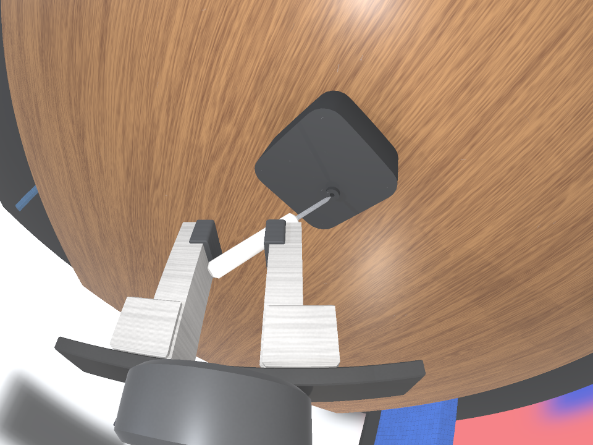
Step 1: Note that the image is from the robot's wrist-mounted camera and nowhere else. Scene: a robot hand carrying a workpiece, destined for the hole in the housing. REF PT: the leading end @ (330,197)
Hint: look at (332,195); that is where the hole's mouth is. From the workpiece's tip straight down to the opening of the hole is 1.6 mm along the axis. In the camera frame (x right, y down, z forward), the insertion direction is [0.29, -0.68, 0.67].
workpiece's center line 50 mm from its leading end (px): (262,239)
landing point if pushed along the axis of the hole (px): (331,195)
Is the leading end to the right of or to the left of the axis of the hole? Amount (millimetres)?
left, 0.4 mm
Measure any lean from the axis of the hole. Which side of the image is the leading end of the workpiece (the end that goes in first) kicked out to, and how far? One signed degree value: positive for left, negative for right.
-30°
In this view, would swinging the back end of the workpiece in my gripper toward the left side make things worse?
Yes
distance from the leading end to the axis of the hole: 0.6 mm
